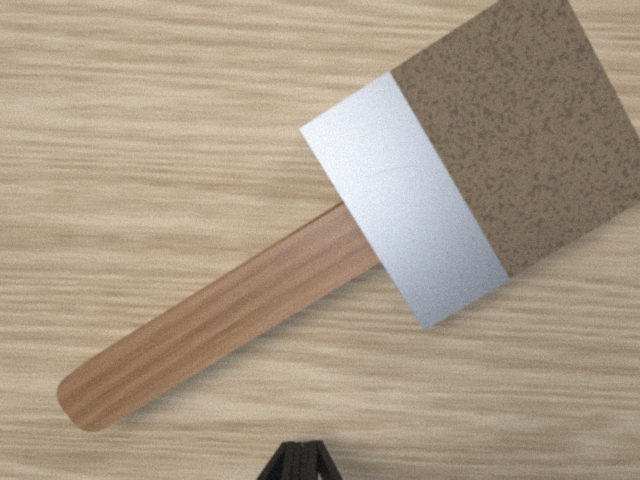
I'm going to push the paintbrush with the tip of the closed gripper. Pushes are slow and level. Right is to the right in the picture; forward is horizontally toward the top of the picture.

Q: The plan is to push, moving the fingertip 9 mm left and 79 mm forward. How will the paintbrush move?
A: It slides, and turns clockwise by about 30° (seen from above).
